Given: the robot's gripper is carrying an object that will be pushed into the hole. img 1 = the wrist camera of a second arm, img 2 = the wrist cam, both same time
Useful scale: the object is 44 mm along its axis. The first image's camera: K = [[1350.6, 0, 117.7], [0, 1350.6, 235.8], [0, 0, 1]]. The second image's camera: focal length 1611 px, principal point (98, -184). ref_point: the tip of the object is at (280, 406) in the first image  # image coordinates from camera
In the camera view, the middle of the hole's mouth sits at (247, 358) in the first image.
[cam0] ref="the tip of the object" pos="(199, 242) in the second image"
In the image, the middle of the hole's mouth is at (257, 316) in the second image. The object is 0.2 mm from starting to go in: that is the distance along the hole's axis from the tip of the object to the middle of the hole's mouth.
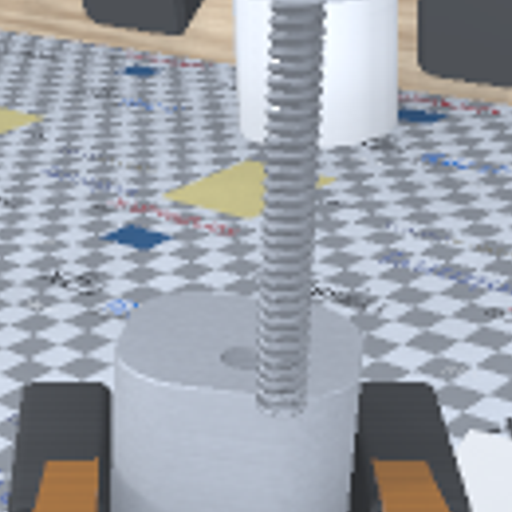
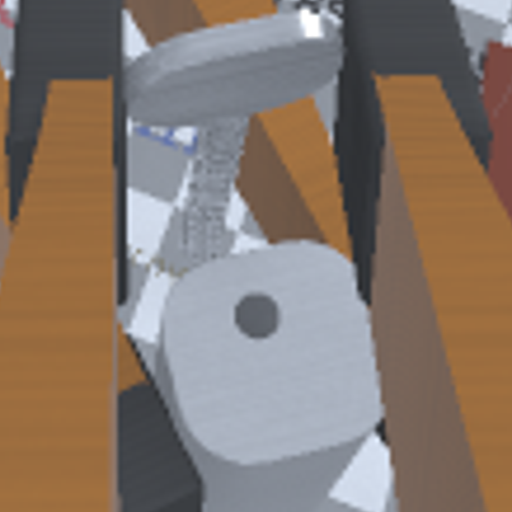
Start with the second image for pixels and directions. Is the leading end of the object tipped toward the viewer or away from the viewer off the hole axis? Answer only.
toward
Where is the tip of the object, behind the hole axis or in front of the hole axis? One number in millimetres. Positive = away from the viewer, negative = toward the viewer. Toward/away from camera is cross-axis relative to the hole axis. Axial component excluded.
+5
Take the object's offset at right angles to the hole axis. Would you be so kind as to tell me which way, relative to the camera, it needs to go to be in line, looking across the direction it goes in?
Toward the camera
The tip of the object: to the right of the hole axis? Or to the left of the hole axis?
left
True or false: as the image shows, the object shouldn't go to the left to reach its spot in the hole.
True
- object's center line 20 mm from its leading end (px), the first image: (291, 157)
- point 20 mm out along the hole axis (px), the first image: (262, 123)
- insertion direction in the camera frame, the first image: [-0.02, 0.93, 0.37]
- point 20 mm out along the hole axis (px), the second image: (277, 251)
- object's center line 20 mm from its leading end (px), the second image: (215, 161)
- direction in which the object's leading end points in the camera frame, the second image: [-0.02, 0.56, 0.83]
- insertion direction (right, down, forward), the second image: [0.00, 0.53, 0.85]
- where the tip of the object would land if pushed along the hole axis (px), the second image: (199, 243)
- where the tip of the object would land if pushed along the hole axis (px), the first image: (280, 408)
